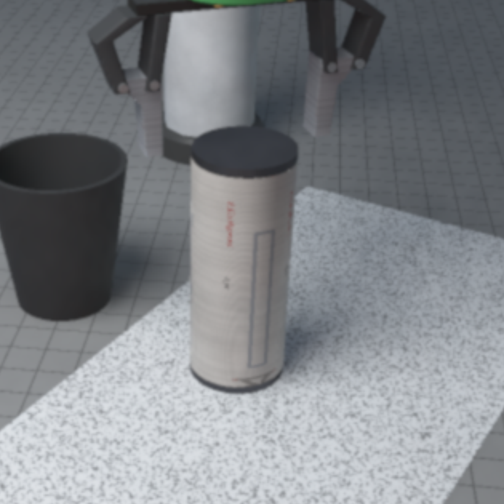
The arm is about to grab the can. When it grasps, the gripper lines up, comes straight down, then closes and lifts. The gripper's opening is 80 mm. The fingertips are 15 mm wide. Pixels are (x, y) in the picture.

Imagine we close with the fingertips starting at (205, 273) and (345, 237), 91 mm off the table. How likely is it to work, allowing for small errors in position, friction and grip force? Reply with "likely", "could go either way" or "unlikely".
unlikely
